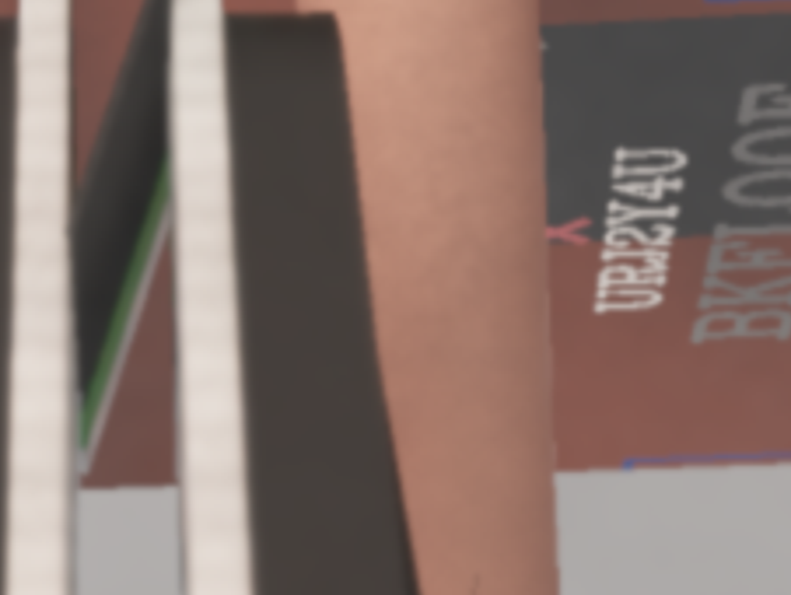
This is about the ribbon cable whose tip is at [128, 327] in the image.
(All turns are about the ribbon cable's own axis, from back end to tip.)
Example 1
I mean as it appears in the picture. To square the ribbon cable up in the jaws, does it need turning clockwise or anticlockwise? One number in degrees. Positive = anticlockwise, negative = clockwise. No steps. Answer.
18
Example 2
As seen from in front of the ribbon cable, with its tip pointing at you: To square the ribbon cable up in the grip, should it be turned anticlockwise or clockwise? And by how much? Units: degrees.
18° clockwise
